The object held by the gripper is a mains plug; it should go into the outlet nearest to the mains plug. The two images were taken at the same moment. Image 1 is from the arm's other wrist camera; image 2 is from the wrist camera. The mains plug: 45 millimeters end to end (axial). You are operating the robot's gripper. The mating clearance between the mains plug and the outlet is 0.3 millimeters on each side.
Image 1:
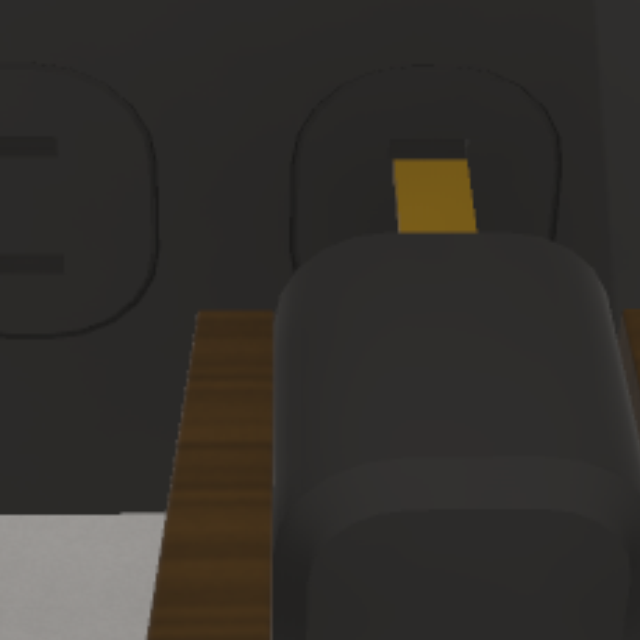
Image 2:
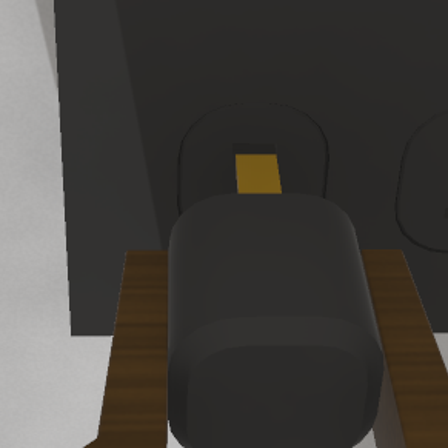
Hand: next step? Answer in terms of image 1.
It's lined up and straight, so guide it straight in.
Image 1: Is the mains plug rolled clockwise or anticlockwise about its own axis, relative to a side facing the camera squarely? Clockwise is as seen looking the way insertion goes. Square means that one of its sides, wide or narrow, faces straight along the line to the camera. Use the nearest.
Clockwise
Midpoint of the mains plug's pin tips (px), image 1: (426, 223)
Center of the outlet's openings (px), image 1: (425, 208)
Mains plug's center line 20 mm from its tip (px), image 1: (442, 376)
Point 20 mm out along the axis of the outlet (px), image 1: (439, 355)
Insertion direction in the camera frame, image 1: [-0.06, -0.50, 0.86]
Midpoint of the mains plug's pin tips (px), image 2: (253, 190)
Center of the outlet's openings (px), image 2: (252, 181)
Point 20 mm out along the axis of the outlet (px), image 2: (261, 264)
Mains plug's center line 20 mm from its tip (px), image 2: (262, 273)
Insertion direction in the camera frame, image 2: [-0.06, -0.51, 0.86]
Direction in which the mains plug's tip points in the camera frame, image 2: [-0.06, -0.51, 0.86]
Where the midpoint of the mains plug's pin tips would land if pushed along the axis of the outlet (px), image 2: (252, 181)
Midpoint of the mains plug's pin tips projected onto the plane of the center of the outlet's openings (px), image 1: (424, 208)
